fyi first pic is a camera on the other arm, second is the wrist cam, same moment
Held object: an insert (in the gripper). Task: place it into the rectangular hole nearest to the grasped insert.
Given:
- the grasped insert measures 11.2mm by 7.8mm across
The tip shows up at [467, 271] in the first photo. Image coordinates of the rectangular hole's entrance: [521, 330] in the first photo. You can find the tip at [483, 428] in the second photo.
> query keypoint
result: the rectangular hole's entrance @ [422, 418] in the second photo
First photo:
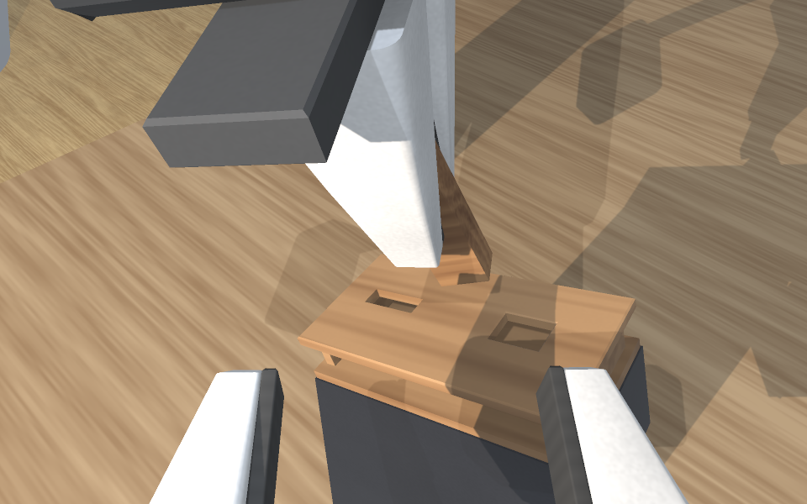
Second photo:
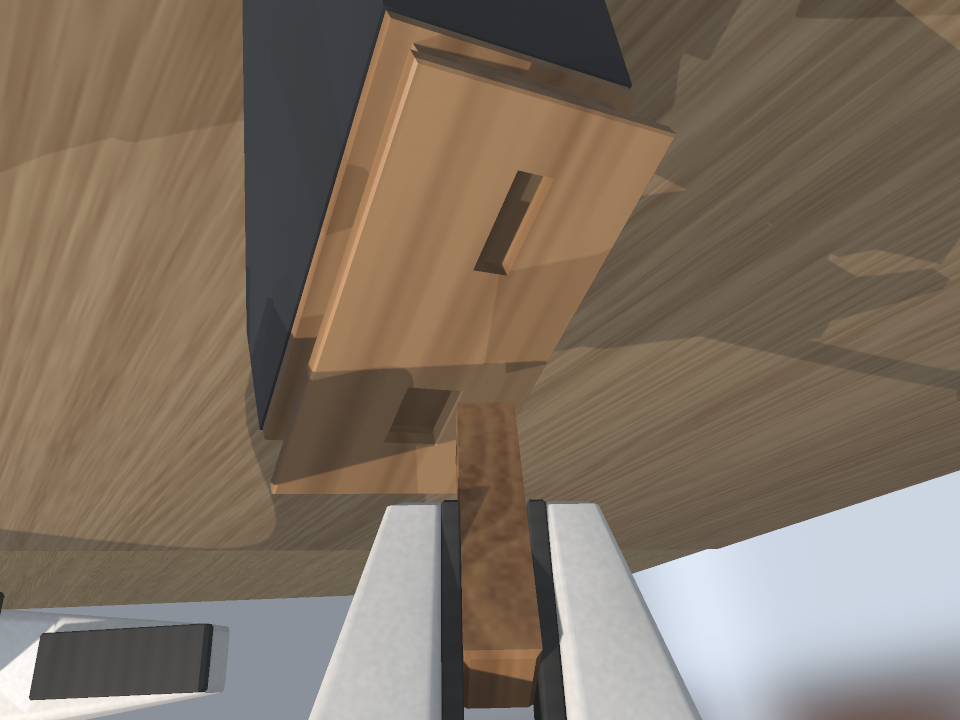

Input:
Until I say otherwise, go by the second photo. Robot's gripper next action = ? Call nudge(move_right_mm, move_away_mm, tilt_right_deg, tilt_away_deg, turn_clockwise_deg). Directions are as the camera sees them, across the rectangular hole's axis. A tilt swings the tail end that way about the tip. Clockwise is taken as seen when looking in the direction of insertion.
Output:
nudge(-8.0, 8.6, 13, 8, 20)
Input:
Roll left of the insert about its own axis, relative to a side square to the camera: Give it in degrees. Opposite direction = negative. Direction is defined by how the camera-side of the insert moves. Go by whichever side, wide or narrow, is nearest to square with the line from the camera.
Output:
-5
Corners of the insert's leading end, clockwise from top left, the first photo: [449, 262], [490, 257], [487, 280], [445, 285]
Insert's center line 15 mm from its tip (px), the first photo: [443, 228]
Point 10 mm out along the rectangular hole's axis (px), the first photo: [512, 295]
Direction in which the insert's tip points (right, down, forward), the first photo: [0.41, 0.61, 0.68]
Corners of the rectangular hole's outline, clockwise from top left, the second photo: [408, 388], [461, 392], [435, 445], [384, 443]
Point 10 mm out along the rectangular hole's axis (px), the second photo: [439, 466]
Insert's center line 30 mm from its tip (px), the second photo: [496, 620]
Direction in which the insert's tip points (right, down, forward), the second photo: [-0.04, -0.63, 0.78]
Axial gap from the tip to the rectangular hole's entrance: 13 mm
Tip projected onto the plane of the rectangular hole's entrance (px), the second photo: [457, 366]
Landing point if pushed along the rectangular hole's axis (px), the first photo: [480, 315]
